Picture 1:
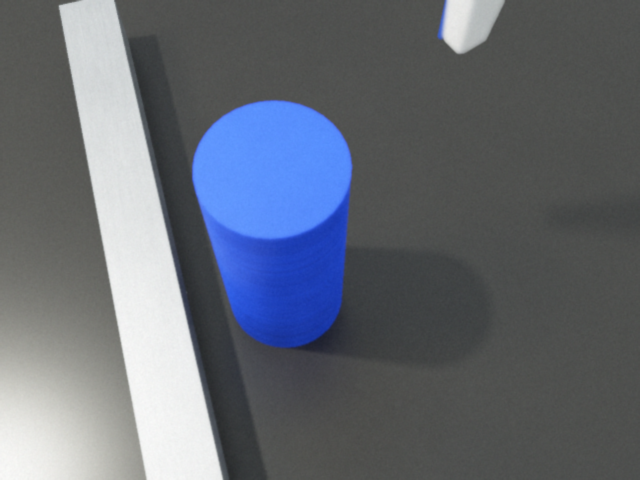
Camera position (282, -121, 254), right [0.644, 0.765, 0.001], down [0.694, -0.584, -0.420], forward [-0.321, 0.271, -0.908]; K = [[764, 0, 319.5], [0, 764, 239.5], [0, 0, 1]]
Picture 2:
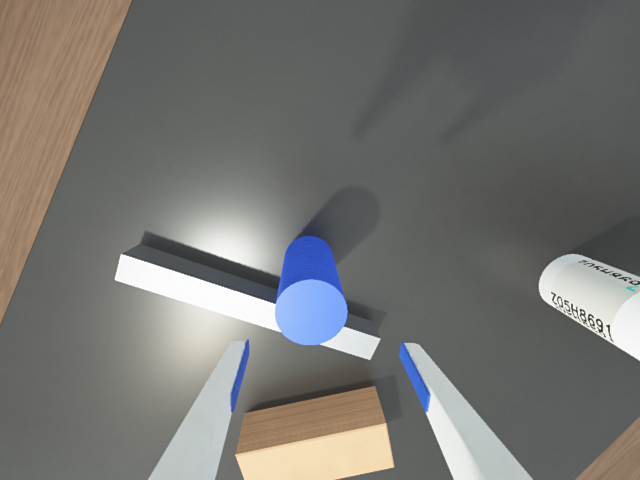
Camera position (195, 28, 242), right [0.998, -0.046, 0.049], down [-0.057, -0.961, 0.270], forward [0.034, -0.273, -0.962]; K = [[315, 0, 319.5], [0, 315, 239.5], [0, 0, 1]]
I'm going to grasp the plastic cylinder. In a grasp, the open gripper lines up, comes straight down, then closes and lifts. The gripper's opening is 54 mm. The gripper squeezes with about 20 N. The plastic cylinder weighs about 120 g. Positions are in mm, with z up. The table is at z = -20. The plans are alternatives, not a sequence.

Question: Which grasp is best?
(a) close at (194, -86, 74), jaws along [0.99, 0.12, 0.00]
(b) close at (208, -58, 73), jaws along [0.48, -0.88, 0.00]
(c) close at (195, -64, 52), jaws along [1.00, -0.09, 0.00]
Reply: (c)

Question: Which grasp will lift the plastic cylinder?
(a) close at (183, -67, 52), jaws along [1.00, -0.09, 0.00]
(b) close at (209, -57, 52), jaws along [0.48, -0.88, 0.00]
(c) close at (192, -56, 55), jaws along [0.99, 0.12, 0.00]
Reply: (c)

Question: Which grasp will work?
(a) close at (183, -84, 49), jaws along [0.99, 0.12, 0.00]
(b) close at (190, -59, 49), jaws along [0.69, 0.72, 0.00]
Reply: (b)

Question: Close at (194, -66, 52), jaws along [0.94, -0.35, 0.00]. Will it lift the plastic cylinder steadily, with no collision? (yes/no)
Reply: yes

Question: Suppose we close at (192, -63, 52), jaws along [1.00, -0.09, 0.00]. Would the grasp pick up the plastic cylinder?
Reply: Yes.

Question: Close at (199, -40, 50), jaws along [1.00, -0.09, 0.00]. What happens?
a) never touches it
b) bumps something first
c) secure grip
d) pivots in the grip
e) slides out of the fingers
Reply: e

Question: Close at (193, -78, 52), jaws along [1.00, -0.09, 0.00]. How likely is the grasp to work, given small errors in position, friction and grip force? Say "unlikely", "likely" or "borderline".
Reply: borderline
